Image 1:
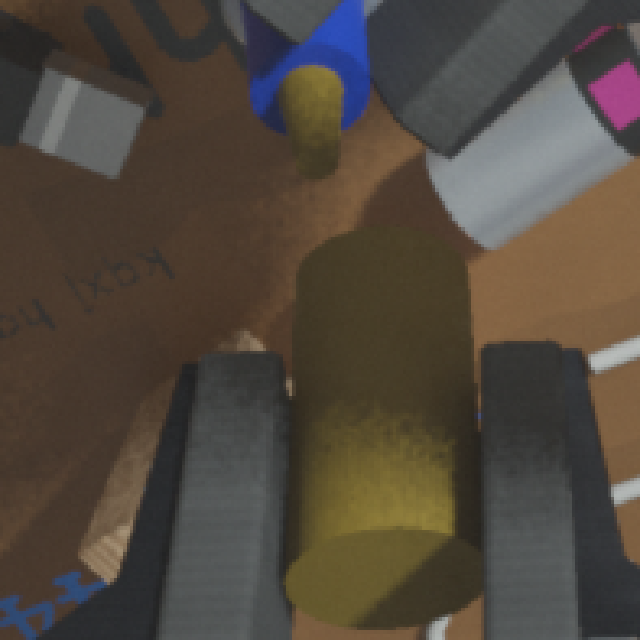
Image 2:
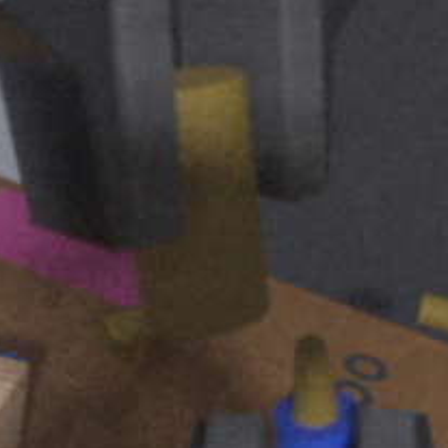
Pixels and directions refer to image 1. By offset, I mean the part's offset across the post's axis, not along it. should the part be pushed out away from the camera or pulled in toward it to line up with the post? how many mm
pulled in toward the camera, 12.7 mm
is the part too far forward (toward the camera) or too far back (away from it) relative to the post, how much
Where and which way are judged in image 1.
too far back, 12.7 mm
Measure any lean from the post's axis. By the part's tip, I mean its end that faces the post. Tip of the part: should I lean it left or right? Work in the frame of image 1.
Left.
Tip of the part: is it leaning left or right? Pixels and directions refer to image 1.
Right.
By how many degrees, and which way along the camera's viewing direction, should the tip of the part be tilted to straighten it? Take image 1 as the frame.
8° away from the camera
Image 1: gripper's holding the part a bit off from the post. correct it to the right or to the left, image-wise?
to the left
